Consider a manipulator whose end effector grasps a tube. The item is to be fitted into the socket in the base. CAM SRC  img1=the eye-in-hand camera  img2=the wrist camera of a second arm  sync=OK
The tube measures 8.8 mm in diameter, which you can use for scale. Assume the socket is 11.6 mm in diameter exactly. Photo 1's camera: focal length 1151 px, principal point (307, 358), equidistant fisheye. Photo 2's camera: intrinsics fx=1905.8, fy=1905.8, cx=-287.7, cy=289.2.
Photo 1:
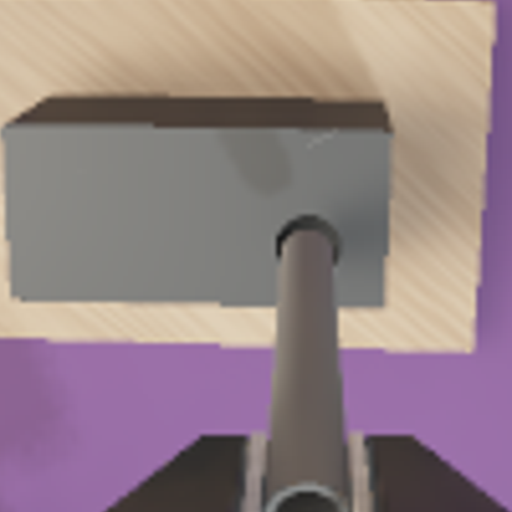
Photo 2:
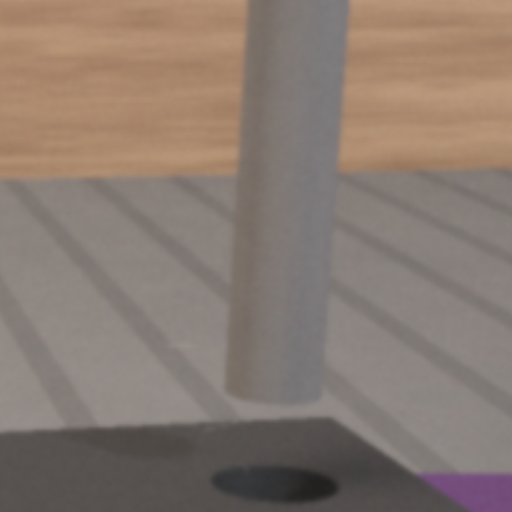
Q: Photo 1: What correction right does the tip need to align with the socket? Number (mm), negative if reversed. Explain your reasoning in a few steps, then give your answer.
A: Tip at (307, 254), socket at (308, 246)
Gap along the axis ≈ 8.5 mm
Pushed straight in, it lands at (308, 240)
Its miss has a component of 0.9 px left
Scale that way ≈ 5.66 px/mm
Offset = 0.9 / 5.66 = 0.2 mm
So: 0.2

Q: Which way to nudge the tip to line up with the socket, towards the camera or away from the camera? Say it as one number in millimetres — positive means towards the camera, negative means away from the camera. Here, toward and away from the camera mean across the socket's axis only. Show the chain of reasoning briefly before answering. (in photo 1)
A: Photo 1: tip at (307, 254), socket at (308, 246)
Photo 2: tip at (272, 393), socket at (274, 483)
Let g be the gap along the axis, d the offset away from photo 1's camera, and s the offset to the right in photo 1
s ≈ -0.2 mm
In photo 1 it looks 1.2 mm out along the axis: 0.28 g + 0.96 d = 1.2
In photo 2 it looks 8.4 mm out along the axis: 0.95 g - 0.29 d + 0.09 s = 8.4
Solving: g = 8.5 mm, d = -1.2 mm
So: -1.2

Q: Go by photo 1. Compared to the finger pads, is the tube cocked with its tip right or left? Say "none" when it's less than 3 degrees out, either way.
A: none

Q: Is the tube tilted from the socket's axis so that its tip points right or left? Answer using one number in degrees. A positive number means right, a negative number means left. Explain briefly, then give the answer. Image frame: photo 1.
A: Tip at (307, 254)
50 mm back along its center line: (307, 364)
If it were straight, that would be at (296, 364)
The difference has a component of 10.9 px right
At about 7.77 px/mm, that's 10.9 / 7.77 = 1.4 mm
Its tail end leans asin(1.4 / 50) = 2° that way, so its tip points left
So: -2

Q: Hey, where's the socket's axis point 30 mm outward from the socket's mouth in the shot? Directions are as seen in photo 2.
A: (286, 166)

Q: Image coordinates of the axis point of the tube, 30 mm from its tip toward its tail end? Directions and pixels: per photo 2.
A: (293, 71)

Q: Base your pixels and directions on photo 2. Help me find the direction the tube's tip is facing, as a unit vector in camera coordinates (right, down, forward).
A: [0.00, 0.98, 0.20]

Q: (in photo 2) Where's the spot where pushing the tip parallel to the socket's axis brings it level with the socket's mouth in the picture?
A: (269, 479)

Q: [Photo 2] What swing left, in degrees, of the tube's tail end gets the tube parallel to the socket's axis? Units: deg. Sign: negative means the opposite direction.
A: 1
